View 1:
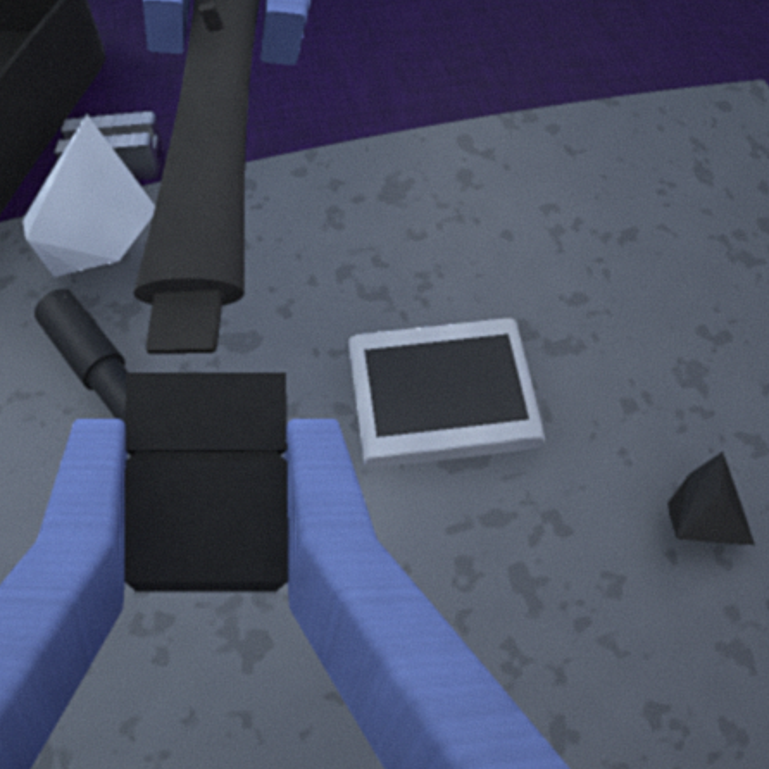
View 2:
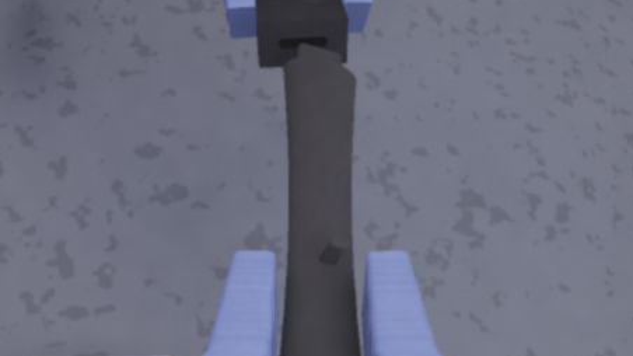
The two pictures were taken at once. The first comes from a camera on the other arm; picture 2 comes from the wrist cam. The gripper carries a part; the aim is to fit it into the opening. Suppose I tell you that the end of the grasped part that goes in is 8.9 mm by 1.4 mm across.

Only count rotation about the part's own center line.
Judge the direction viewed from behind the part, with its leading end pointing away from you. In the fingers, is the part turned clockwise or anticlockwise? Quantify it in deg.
Clockwise, 19°
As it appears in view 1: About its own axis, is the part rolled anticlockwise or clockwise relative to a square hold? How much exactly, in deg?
Anticlockwise, 19°
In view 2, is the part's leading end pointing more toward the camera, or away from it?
Away
